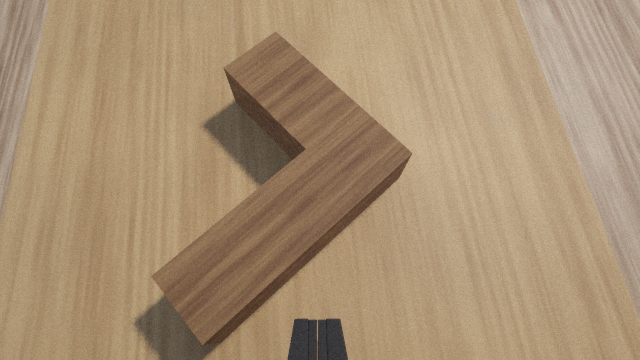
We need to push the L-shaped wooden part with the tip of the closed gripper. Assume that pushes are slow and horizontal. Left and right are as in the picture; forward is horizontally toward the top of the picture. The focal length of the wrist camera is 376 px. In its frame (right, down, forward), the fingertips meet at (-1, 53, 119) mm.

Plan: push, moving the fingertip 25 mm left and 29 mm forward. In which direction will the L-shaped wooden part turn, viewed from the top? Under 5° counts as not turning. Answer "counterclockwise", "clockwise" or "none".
clockwise
